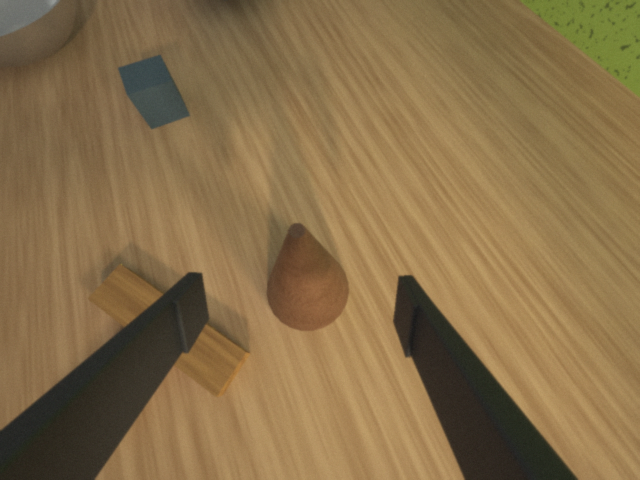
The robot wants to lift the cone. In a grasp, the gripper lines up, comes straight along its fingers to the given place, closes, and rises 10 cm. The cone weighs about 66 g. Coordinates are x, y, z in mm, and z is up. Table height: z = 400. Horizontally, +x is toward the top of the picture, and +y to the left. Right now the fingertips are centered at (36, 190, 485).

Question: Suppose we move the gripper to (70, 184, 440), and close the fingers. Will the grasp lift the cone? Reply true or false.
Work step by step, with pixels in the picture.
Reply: Open fingertips: (249, 258) and (381, 260)
Their height above the table: 40 mm
Way in: clear.
The fingers overlap it by 38 mm from their tips.
Width at the pads: 43 mm
Once gripped, the pads press on it about 15° from head-on.
Weight: about 66 g
Center of mass: (305, 277)
The pads can hold that.
Answer: true

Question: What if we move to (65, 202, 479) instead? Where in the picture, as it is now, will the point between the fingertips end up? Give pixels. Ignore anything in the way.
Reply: (277, 242)

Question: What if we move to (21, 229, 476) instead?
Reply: (212, 335)
